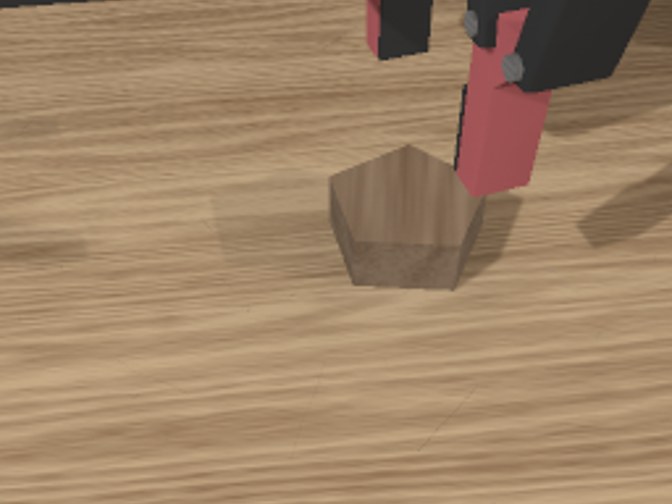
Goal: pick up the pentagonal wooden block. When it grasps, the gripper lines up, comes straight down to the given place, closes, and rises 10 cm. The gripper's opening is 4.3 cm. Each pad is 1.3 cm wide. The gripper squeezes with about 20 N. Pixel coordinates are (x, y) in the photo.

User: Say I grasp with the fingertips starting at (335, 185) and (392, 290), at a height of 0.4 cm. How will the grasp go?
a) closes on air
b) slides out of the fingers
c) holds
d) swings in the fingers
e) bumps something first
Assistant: c
